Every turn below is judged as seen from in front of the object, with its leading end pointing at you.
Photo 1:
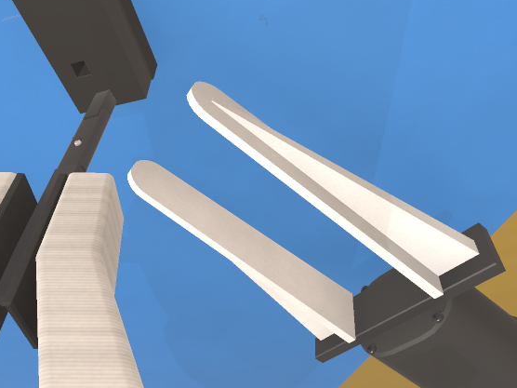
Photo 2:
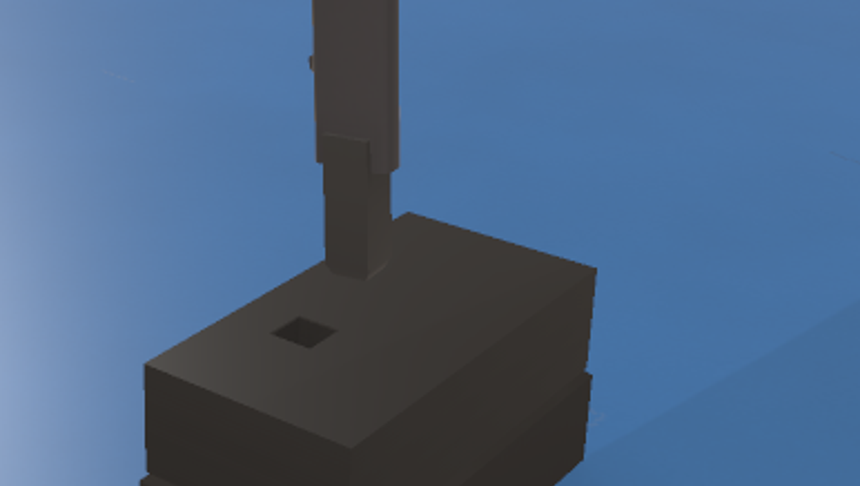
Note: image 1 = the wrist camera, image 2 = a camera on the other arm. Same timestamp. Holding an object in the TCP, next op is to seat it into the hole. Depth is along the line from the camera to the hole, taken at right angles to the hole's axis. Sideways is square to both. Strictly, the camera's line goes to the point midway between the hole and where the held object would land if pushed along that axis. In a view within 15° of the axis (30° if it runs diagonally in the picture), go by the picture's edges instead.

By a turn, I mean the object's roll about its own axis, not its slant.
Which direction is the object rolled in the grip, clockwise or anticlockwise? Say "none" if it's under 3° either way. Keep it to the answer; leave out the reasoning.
clockwise
